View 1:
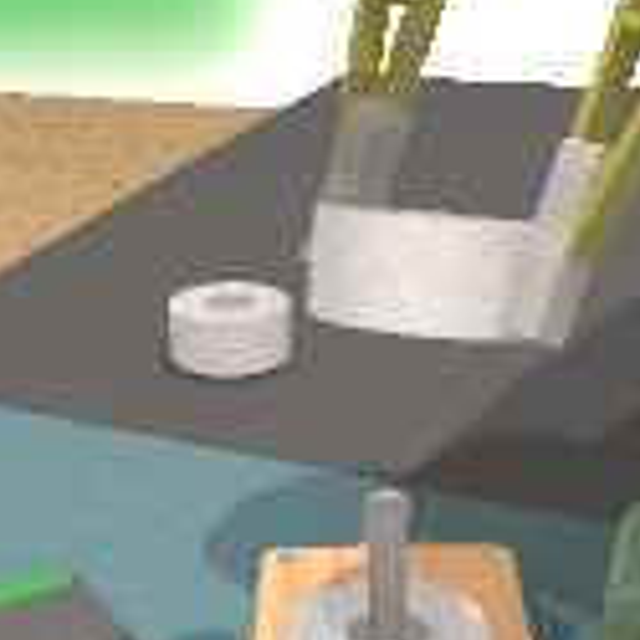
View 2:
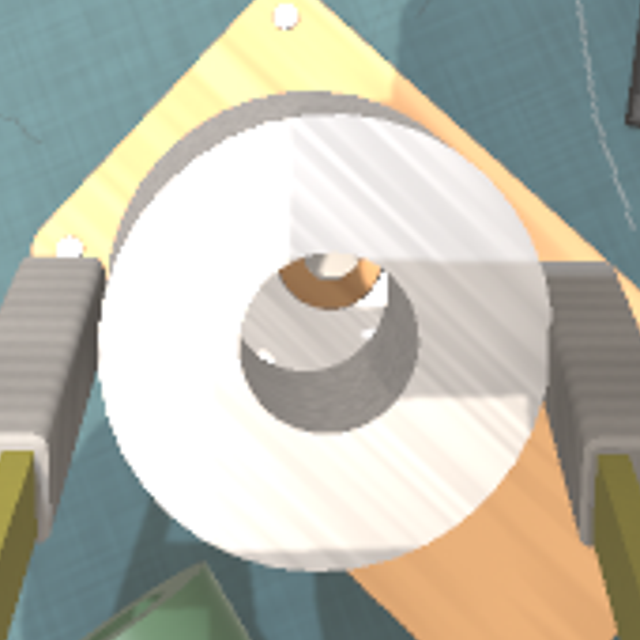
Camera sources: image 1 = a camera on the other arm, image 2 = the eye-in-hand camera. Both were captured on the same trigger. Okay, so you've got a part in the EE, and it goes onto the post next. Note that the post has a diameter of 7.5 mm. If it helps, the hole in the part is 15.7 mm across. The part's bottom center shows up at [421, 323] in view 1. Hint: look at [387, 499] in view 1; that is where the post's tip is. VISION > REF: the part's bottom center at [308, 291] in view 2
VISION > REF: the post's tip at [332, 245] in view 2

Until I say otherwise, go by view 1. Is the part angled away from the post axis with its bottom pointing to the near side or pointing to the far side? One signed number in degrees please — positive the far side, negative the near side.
-14
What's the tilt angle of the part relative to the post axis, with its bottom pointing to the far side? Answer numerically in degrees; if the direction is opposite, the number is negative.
-14
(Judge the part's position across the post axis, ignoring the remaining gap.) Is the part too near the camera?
No
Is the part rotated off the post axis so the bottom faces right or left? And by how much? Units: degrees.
left, 6°
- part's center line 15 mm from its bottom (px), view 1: [430, 235]
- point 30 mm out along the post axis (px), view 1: [387, 343]
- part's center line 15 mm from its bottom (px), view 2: [325, 332]
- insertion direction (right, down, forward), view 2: [-0.01, 0.22, 0.97]
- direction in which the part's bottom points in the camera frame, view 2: [-0.12, -0.02, 0.99]
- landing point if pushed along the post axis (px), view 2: [309, 292]
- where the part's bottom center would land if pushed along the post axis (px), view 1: [419, 494]
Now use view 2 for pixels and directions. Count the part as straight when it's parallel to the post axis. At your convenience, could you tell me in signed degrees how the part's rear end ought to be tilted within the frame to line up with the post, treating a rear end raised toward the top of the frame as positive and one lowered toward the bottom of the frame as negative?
+14°
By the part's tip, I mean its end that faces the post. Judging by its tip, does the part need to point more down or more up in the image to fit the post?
down
